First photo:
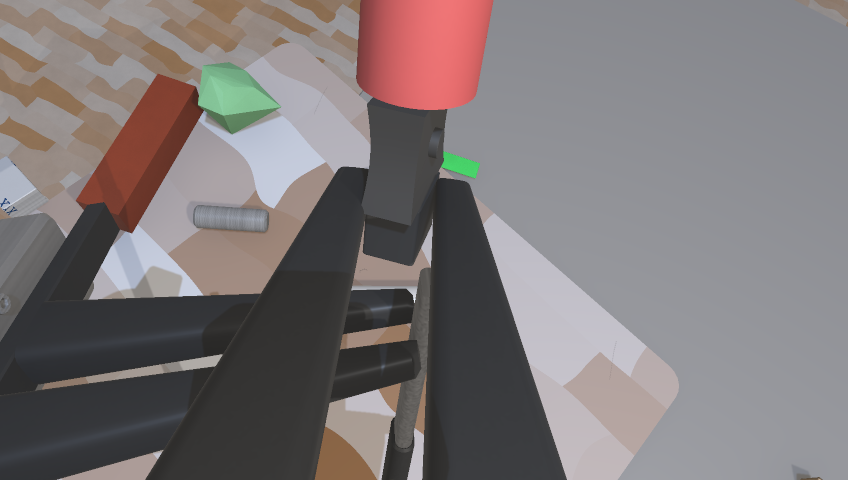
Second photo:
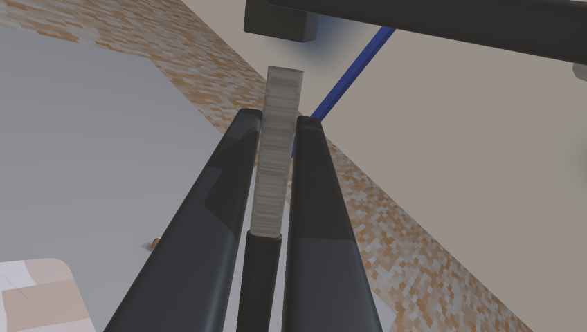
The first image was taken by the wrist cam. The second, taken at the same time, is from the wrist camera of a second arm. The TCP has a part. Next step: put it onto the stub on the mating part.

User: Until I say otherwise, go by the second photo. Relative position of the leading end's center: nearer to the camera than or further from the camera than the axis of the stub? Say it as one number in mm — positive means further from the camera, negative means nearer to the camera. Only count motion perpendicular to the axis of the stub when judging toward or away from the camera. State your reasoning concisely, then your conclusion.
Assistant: The second photo: leading end at (280,35), stub at (285,69)
The first photo: leading end at (398,238), stub at (431,282)
Let g be the gap along the axis, d the offset away from the second photo's camera, and s the offset to the right in the second photo
s ≈ -2.5 mm
In the second photo it looks 7.5 mm out along the axis: 0.99 g + 0.17 d = 7.5
In the first photo it looks -7.8 mm across the axis (right is positive): 0.98 d + 0.22 s = -7.8
Solving: g = 8.8 mm, d = -7.4 mm
So: -7.4

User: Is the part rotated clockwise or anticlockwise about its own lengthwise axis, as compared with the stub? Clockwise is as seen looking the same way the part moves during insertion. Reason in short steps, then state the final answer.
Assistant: Across its leading end, its midline runs from (251,30) to (310,41)
Matched to the stub, that would run from (248,31) to (311,40)
So it's rolled about 20° clockwise
So: Clockwise

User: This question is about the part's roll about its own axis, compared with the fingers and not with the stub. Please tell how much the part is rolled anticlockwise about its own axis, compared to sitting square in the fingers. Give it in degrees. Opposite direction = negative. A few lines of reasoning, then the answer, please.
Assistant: Across its leading end, its midline runs from (251,30) to (310,41)
Square in the fingers, that would run from (248,31) to (311,40)
So it's rolled about 13° clockwise
So: -13

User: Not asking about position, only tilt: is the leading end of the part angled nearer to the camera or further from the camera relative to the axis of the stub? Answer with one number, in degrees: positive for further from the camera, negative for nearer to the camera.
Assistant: +1

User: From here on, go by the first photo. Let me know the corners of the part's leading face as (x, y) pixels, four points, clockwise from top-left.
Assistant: (386,212), (432,224), (412,268), (361,254)

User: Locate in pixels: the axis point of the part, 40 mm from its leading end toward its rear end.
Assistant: (422,35)

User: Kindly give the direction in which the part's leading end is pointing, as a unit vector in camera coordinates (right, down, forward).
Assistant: [-0.12, 0.79, 0.60]

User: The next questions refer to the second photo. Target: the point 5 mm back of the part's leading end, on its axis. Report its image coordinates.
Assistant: (282,13)

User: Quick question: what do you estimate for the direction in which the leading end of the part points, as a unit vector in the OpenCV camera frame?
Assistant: [-0.13, 0.91, 0.40]

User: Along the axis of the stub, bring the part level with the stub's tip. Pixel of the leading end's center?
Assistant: (275,73)

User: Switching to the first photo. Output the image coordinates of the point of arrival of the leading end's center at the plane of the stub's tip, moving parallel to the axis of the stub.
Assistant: (393,273)
